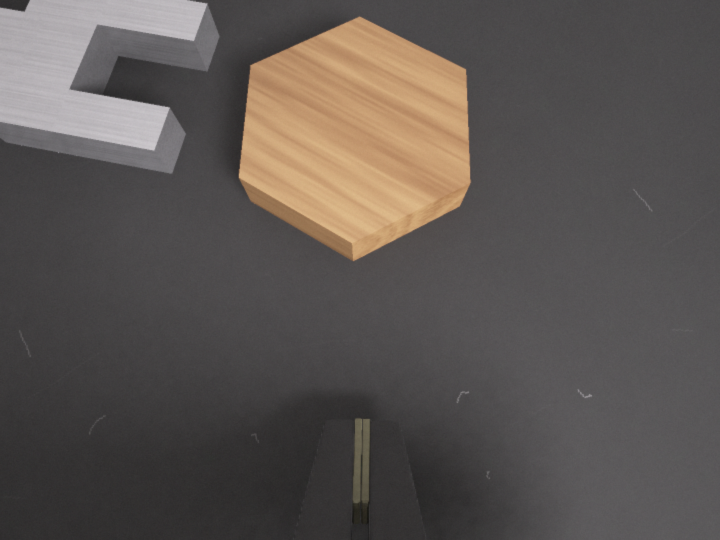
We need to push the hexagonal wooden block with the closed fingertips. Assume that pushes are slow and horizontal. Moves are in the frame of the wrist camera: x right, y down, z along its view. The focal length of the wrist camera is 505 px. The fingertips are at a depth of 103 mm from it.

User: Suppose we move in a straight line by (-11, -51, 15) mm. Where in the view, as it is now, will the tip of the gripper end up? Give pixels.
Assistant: (313, 192)

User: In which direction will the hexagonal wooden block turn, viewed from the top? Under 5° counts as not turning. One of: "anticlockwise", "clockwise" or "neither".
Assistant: clockwise

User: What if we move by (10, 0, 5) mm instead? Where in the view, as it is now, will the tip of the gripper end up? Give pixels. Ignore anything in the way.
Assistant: (407, 422)

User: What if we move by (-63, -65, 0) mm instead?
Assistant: (54, 109)

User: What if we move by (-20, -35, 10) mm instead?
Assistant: (272, 259)
